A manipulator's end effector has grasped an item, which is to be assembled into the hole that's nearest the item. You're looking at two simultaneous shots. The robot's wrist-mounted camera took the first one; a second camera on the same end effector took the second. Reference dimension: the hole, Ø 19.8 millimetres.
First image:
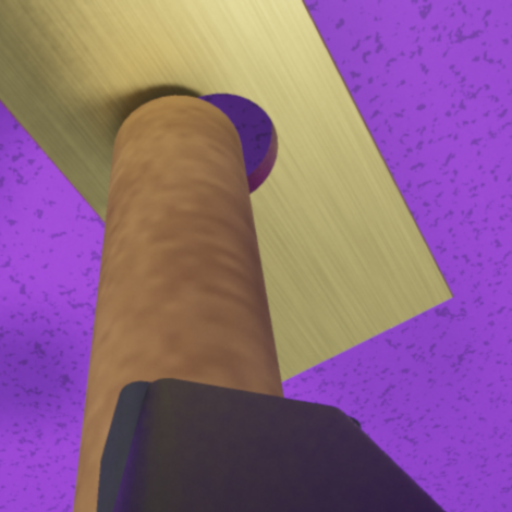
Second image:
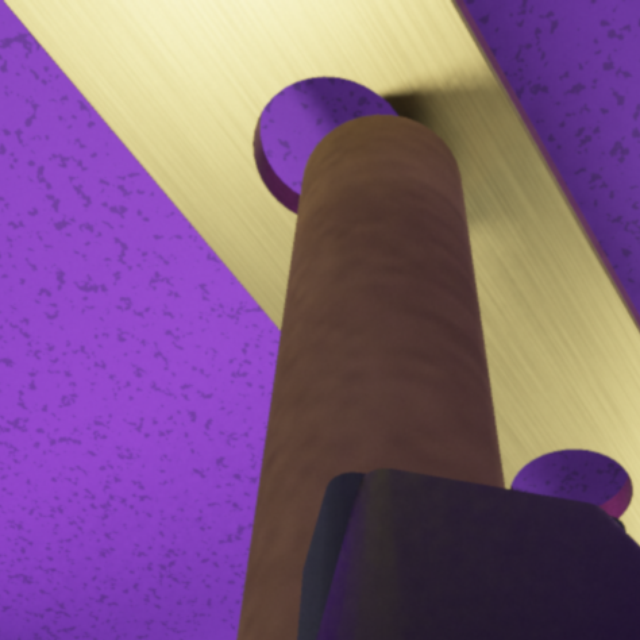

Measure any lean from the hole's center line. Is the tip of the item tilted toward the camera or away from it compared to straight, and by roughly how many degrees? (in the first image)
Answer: Away from the camera, 1.6°
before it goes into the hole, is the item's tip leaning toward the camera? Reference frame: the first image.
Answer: no
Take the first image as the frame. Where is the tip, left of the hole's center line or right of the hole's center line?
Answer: left
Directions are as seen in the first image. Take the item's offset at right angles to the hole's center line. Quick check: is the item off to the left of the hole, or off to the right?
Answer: It's off to the left.
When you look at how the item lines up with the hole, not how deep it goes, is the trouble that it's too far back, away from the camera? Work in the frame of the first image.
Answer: No
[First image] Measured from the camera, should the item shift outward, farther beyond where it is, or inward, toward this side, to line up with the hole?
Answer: Outward
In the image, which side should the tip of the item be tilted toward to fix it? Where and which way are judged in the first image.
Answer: Left
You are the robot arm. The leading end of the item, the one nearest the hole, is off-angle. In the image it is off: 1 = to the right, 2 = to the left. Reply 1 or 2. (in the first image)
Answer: 1
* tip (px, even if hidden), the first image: [177, 151]
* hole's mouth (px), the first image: [216, 152]
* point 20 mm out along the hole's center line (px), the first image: [235, 220]
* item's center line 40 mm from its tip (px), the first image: [182, 314]
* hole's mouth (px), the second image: [331, 154]
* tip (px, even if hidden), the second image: [381, 184]
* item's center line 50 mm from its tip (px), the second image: [381, 461]
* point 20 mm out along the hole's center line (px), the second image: [308, 232]
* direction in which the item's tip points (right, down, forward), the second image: [-0.01, -0.64, 0.77]
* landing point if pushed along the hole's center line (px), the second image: [384, 172]
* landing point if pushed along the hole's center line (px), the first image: [175, 141]
